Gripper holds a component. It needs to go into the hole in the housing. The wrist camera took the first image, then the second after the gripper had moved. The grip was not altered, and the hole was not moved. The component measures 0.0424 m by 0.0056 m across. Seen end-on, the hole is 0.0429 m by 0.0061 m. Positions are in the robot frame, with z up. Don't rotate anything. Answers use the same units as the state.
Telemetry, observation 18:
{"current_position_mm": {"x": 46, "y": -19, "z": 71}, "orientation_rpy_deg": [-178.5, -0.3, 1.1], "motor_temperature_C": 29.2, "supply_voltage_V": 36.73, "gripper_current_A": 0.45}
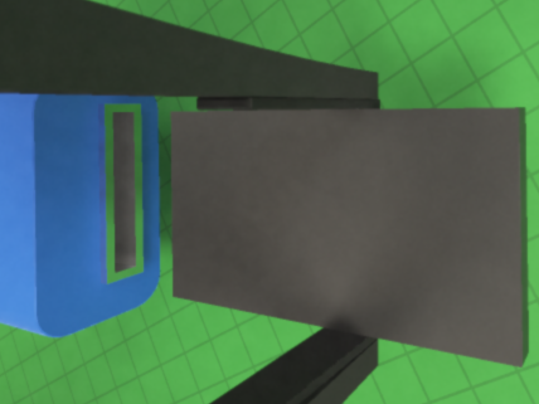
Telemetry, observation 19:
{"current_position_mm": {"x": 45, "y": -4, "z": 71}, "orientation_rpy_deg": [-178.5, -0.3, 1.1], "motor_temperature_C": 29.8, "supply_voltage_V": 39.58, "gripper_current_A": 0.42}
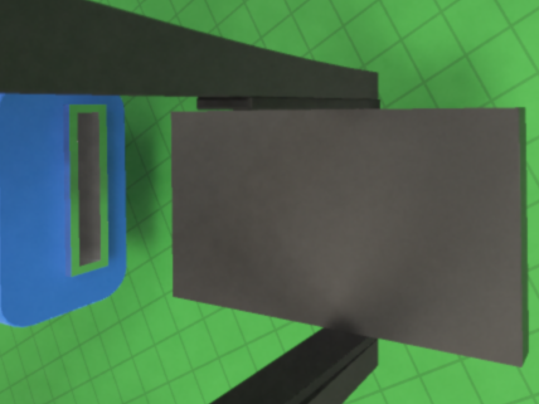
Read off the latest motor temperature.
29.8 C
